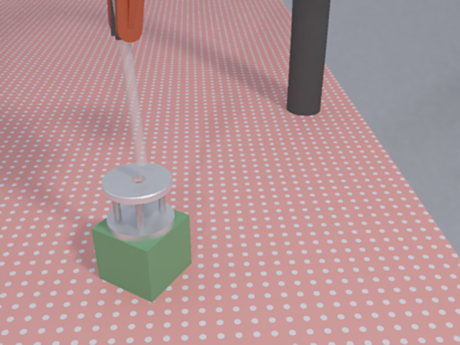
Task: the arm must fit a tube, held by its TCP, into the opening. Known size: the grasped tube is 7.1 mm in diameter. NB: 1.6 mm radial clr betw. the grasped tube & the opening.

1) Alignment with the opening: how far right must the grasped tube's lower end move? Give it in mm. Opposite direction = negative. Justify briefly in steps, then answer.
Tip at (141, 163), opening at (138, 179)
Gap along the axis ≈ 11.8 mm
Pushed straight in, it lands at (143, 179)
Its miss has a component of 4.6 px right
Scale that way ≈ 1.51 px/mm
Offset = 4.6 / 1.51 = 3.0 mm
=> -3.0
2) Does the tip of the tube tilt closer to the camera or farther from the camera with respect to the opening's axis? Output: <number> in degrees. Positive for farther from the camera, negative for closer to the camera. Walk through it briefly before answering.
If it were straight, the tube would be seen about 61° from end-on
It's seen about 59° from end-on
Its top leans 61 - 59 = 2° closer to the camera, so its tip points farther from the camera
=> +2
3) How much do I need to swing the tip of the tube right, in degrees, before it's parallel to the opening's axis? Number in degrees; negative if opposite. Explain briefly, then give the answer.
Tip at (141, 163)
50 mm back along its center line: (131, 93)
If it were straight, that would be at (134, 91)
The difference has a component of 3.0 px left
At about 1.67 px/mm, that's 3.0 / 1.67 = 1.8 mm
Its top leans asin(1.8 / 50) = 2° that way, so its tip points right
=> -2
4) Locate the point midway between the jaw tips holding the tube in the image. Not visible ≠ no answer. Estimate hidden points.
(125, 37)
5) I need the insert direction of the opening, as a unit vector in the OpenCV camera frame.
[0.00, 0.86, 0.51]
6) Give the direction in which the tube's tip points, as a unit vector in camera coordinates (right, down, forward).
[0.03, 0.84, 0.55]
